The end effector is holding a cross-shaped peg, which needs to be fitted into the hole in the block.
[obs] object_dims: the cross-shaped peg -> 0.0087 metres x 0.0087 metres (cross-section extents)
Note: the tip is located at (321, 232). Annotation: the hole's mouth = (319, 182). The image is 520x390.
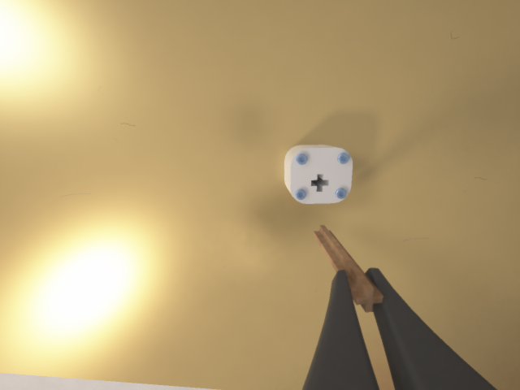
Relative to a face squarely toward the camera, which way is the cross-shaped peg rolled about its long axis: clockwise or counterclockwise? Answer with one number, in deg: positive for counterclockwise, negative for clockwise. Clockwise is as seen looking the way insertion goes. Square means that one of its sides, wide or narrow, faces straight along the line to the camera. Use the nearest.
-33

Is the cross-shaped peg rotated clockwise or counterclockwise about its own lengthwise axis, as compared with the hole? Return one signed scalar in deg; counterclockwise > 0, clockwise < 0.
2

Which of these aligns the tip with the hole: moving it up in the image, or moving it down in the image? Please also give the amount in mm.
25 mm up

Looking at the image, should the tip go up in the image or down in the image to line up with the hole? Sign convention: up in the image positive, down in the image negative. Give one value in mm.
25
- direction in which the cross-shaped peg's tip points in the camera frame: [-0.05, -0.25, 0.97]
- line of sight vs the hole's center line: 19°
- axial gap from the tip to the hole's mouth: 6 mm
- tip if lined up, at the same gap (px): (323, 185)
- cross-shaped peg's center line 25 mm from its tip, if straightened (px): (337, 254)
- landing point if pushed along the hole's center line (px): (318, 228)
